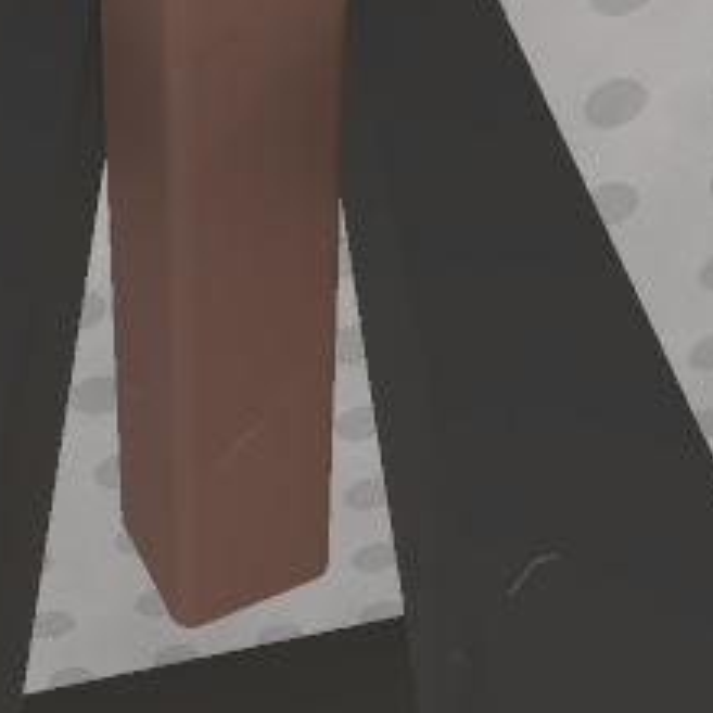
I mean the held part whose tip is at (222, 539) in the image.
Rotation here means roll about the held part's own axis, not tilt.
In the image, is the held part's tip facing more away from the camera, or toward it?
away
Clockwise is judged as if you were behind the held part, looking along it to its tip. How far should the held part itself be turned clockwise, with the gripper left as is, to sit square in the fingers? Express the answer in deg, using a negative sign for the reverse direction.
25.5
